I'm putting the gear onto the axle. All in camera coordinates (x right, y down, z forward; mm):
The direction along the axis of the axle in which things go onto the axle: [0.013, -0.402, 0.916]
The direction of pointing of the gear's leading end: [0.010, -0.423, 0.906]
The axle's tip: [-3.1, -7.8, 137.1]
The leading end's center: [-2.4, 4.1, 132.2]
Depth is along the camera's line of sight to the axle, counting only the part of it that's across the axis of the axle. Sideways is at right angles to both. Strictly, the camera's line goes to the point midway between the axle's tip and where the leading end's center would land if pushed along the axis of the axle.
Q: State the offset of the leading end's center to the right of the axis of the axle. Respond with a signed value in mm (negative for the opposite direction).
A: 2
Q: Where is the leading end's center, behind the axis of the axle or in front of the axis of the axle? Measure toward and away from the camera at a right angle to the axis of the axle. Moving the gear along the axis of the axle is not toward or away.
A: behind
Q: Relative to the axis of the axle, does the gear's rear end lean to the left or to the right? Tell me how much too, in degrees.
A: 0 degrees
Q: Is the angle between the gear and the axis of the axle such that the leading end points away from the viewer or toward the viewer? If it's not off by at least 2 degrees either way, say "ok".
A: ok
